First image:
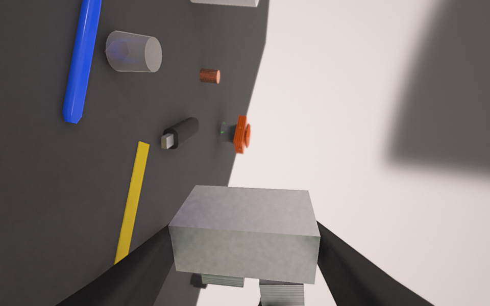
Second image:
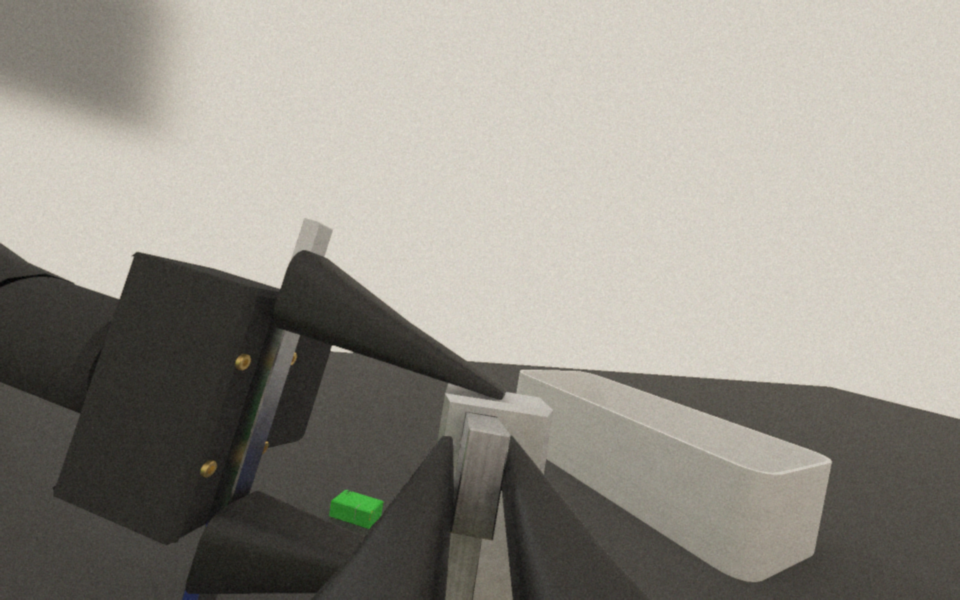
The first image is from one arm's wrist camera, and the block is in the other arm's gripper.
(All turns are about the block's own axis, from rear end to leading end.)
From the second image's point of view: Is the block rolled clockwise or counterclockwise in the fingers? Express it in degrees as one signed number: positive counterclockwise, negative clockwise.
-11

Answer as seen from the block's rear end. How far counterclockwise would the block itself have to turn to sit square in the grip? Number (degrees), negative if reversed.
11

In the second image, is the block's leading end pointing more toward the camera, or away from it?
away

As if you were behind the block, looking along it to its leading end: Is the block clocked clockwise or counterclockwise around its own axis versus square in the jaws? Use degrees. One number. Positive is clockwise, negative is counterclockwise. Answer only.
11
